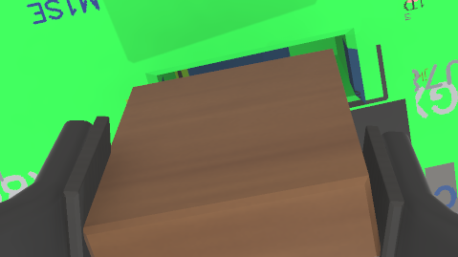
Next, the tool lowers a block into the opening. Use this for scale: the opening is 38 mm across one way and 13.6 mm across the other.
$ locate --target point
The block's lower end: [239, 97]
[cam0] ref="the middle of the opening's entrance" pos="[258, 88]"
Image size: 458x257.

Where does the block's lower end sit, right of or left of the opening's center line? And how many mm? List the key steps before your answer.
Leading end at [239, 97], opening at [258, 88]
Gap along the axis ≈ 7.4 mm
Pushed straight in, it lands at [238, 81]
Its miss has a component of 19.1 px left
Scale that way ≈ 5.06 px/mm
Offset = 19.1 / 5.06 = 3.8 mm
Final answer: left, 3.8 mm
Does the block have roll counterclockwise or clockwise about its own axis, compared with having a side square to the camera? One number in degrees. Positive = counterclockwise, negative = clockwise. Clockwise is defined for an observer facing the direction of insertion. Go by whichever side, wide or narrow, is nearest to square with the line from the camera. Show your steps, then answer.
Across its leading end, its midline runs from [146, 114] to [333, 79]
Square to the camera, that would run from [143, 93] to [334, 100]
So it's rolled about 14° counterclockwise
Final answer: 14
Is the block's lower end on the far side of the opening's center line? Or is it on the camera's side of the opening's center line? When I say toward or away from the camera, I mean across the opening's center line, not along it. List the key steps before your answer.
Leading end at [239, 97], opening at [258, 88]
Gap along the axis ≈ 7.4 mm
Pushed straight in, it lands at [238, 81]
Its miss has a component of 9.9 px towards the camera
Scale that way ≈ 4.61 px/mm
Offset = 9.9 / 4.61 = 2.1 mm
Final answer: camera's side
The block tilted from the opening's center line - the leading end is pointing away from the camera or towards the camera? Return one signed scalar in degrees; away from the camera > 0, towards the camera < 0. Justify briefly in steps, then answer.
Leading end at [239, 97]
30 mm back along its center line: [236, 186]
If it were straight, that would be at [245, 184]
The difference has a component of 1.3 px away from the camera
At about 5.79 px/mm, that's 1.3 / 5.79 = 0.2 mm
Its back end leans asin(0.2 / 30) = 0° that way
Final answer: 0
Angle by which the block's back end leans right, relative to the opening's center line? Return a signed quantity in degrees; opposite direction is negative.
-3
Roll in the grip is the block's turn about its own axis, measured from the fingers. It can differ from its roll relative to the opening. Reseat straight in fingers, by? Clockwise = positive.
+14°
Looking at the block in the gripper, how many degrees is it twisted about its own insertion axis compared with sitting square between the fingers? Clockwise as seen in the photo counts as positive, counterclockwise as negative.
-14°
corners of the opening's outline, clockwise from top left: [155, 78], [346, 37], [357, 98], [173, 138]
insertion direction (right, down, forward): [-0.08, -0.40, 0.91]
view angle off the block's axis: 26°
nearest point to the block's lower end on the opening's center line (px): [260, 105]
